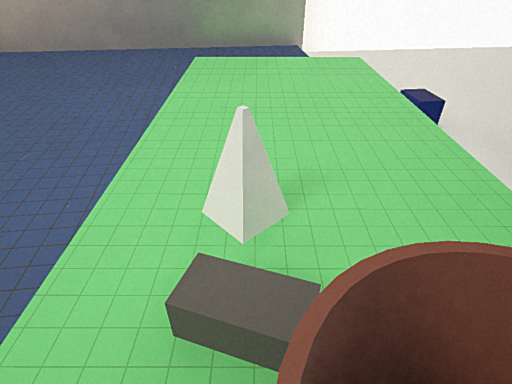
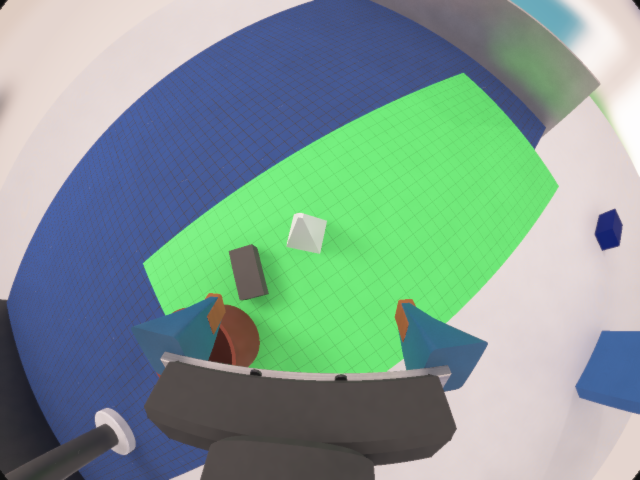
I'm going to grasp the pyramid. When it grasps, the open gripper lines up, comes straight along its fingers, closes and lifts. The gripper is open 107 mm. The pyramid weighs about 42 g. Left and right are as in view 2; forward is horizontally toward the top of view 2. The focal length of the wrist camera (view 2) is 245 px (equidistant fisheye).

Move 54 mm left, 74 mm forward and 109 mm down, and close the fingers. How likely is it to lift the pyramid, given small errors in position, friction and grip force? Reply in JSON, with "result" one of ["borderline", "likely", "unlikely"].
{"result": "borderline"}
